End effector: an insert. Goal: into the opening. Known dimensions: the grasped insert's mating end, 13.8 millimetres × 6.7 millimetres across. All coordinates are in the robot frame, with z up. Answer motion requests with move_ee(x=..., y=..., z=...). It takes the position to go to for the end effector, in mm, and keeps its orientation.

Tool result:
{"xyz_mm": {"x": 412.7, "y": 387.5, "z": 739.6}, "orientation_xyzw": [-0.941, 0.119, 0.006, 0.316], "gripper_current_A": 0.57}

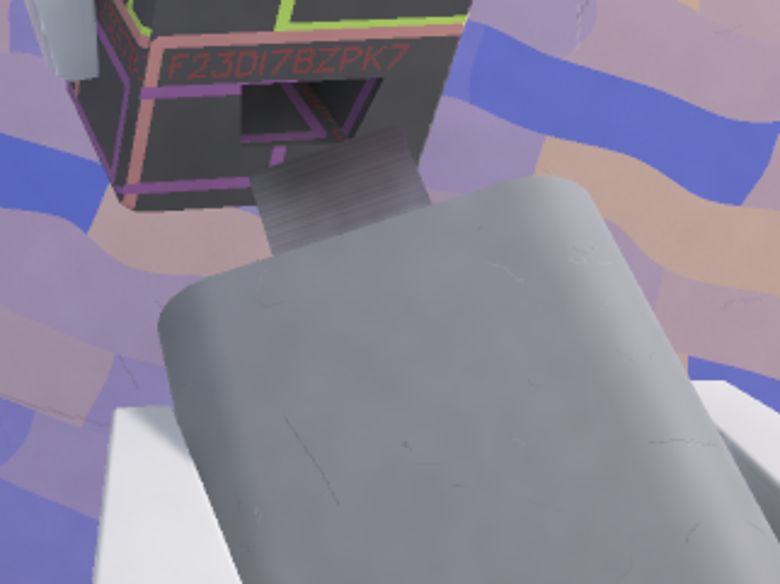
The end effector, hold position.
move_ee(x=412.7, y=387.5, z=739.6)
